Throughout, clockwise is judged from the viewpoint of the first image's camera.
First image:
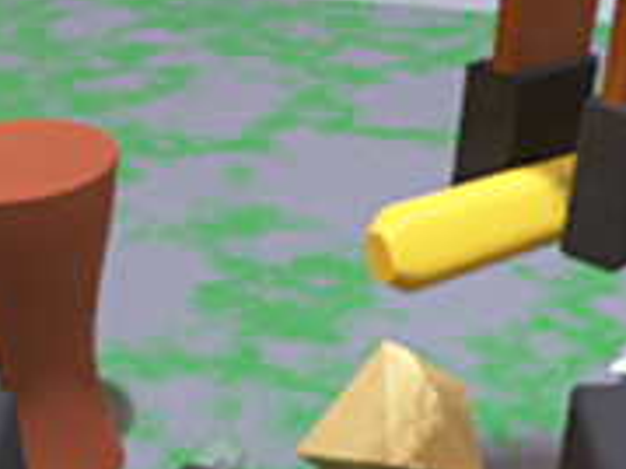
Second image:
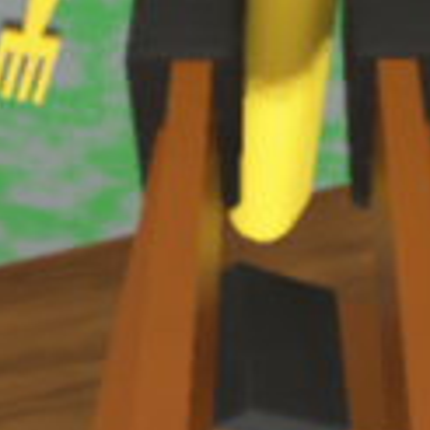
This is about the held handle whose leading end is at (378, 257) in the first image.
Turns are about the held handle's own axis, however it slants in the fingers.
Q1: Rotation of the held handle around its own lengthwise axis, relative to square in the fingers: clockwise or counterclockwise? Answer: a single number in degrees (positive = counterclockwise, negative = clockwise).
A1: 30
